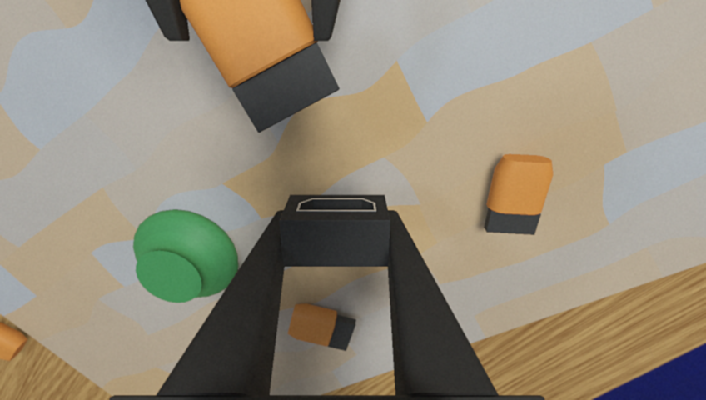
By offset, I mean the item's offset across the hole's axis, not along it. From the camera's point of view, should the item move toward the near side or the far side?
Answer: Toward the far side.
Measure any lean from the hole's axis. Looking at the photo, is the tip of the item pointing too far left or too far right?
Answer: It's pointing too far right.
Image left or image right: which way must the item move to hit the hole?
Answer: Image right
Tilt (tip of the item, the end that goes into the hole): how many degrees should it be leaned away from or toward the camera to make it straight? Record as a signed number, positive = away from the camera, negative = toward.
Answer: 5°
